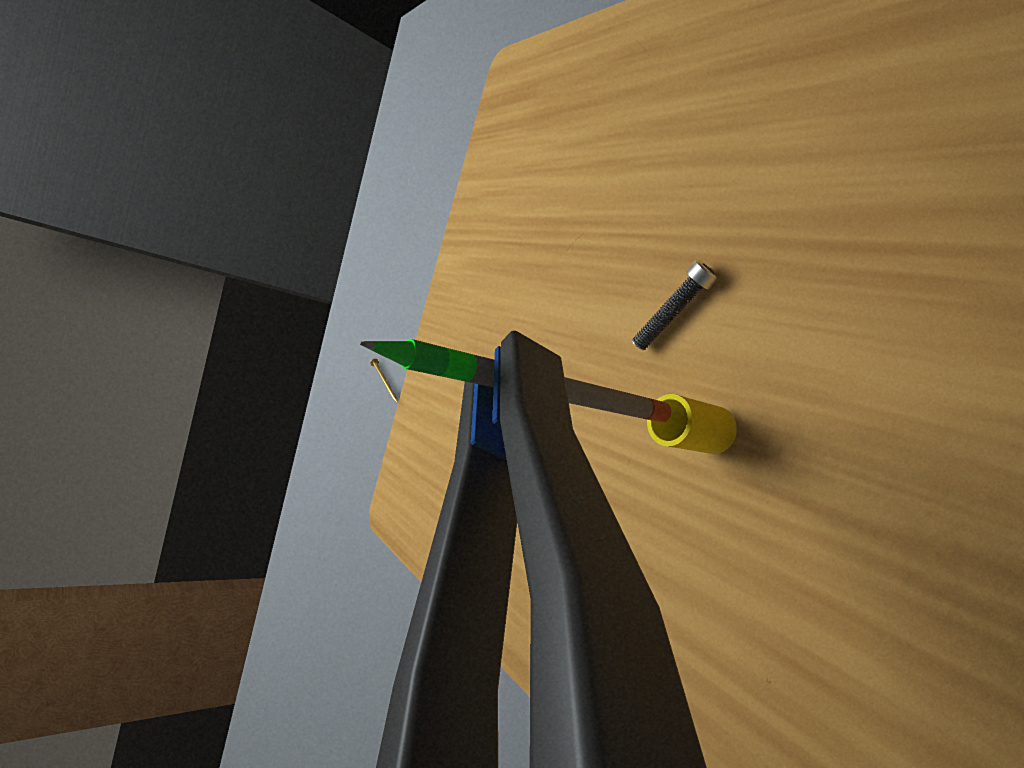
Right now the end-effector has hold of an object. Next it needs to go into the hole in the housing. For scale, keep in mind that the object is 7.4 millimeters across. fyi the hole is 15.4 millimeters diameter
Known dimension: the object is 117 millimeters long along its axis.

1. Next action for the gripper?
It's lined up and straight, so slide it straight in.
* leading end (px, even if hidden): (664, 412)
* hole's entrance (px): (668, 419)
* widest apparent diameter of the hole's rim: 42 px
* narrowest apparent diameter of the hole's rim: 35 px
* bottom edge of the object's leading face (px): (662, 419)
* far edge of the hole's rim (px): (651, 416)
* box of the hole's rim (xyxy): [651, 399, 687, 440]
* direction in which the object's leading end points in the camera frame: [0.76, 0.17, 0.63]

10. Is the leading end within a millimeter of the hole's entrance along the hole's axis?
no
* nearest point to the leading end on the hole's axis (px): (657, 417)
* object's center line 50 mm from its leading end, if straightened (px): (566, 389)
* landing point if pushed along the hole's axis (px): (675, 415)
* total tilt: 0°
